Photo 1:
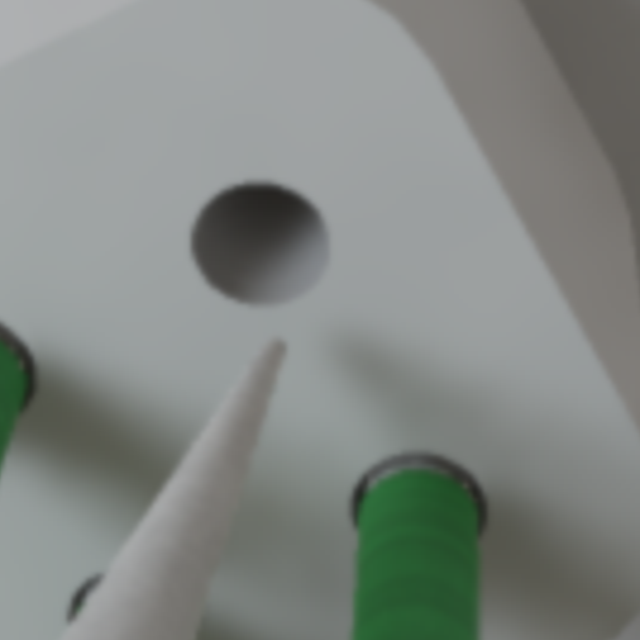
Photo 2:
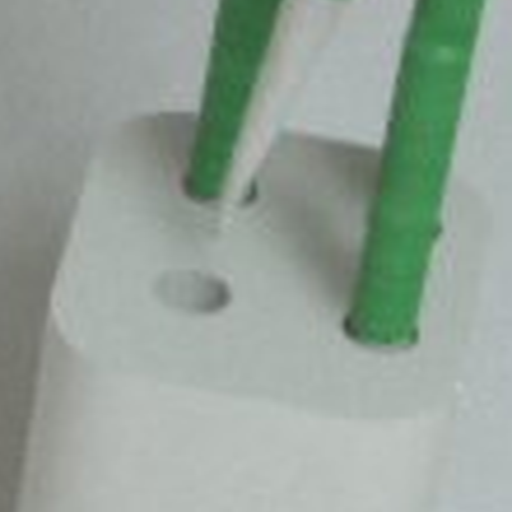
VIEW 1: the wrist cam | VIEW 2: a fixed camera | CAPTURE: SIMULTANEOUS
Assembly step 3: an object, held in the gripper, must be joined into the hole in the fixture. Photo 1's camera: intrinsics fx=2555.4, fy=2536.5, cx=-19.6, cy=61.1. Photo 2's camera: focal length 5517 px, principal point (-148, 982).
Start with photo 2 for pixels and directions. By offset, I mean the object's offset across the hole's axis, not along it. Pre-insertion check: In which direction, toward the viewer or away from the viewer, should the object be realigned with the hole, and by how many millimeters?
Toward the viewer, 4.4 mm
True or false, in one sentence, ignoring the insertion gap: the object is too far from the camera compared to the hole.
True, it is too far from the camera.
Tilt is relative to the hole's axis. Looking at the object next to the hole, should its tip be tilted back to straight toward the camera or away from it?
Its tip should be tilted back toward the camera.
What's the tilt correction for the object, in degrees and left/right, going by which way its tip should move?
11° right
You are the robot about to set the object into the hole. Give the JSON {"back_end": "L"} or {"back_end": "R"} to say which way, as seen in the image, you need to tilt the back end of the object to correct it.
{"back_end": "L"}
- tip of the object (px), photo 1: (275, 347)
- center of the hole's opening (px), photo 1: (260, 244)
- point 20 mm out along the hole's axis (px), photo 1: (234, 412)
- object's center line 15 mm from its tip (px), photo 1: (205, 489)
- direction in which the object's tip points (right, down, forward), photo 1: [0.35, -0.42, 0.84]
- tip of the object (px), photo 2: (214, 234)
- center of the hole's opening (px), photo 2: (191, 291)
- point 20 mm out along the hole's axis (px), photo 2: (219, 134)
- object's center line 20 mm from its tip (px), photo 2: (276, 90)
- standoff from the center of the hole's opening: 0.47 cm
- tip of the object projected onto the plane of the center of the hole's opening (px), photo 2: (207, 270)
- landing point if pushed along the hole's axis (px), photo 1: (280, 310)
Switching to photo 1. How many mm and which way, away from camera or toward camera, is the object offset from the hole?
4.2 mm away from the camera.
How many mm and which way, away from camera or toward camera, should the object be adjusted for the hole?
4.2 mm toward the camera.
